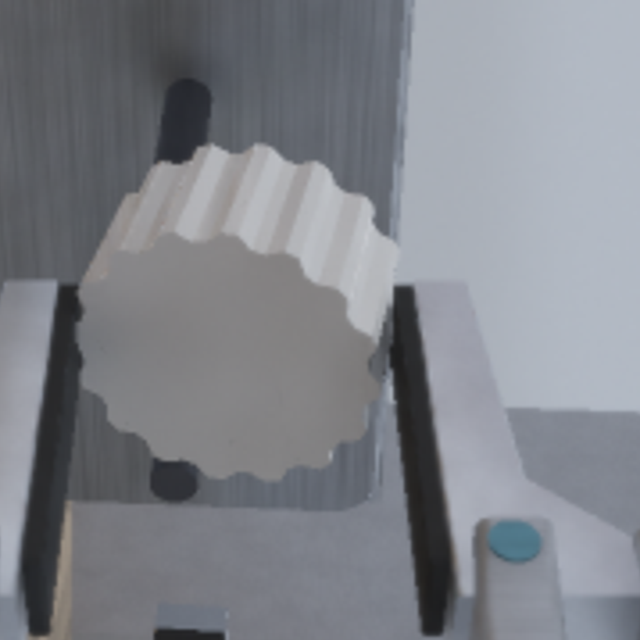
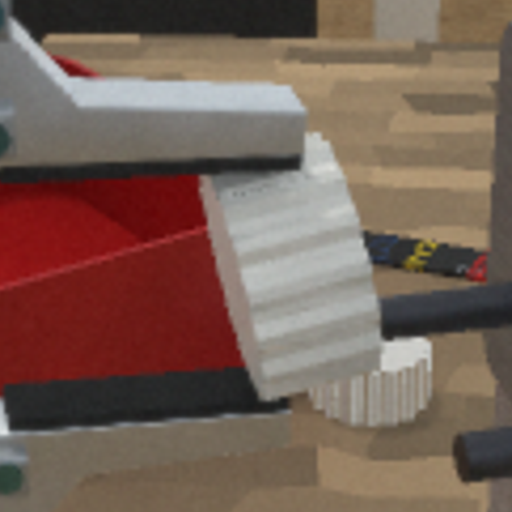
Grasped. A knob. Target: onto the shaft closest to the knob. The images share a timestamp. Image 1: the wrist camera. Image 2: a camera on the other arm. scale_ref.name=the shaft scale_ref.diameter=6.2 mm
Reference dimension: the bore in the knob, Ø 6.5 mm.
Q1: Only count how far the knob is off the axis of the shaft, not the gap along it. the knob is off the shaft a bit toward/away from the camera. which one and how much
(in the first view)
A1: toward, 1.7 mm

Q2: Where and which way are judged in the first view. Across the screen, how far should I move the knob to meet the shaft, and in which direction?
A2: 10.2 mm to the left

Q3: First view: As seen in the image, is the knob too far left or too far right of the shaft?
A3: Too far right

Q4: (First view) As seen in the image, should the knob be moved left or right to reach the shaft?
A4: Left

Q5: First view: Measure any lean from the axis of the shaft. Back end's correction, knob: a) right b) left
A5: a

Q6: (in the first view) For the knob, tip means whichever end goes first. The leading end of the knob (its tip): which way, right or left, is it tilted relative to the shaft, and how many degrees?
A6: Right, 10°

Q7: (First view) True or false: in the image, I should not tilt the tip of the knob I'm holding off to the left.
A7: False
